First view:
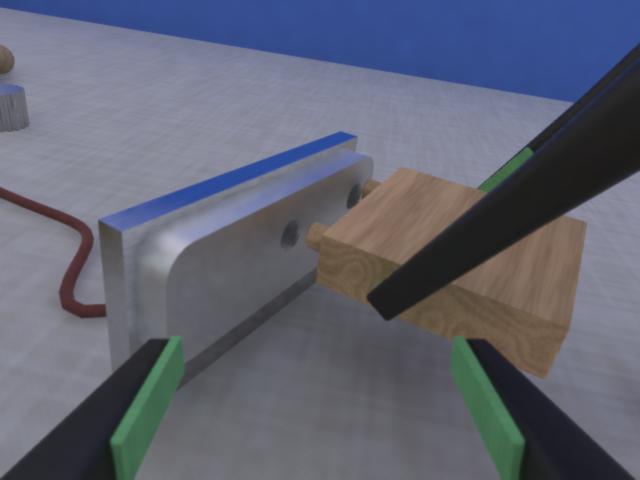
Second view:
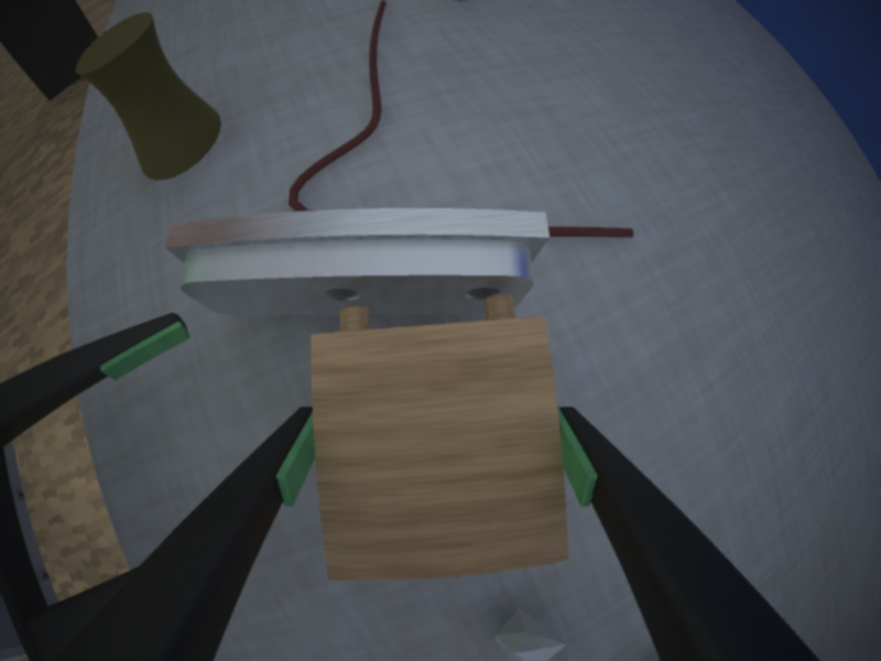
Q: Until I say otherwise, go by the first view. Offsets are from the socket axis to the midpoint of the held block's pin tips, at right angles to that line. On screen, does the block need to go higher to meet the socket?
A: No
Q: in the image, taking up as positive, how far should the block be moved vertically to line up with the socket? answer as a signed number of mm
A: -3.3 mm
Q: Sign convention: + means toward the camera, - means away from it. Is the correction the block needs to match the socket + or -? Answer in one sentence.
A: The correction is +.
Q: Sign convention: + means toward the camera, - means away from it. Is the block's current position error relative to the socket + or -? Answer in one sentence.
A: The error is -.
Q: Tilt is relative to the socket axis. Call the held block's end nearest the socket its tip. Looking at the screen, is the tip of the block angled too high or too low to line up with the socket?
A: Too low
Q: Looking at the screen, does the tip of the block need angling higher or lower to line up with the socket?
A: Higher
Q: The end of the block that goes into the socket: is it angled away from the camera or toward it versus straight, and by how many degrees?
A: Toward the camera, 3°
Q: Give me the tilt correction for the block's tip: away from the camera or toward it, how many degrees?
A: Away from the camera, 3°
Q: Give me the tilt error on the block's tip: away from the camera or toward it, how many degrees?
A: Toward the camera, 3°
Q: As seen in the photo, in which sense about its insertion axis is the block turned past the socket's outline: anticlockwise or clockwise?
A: anticlockwise
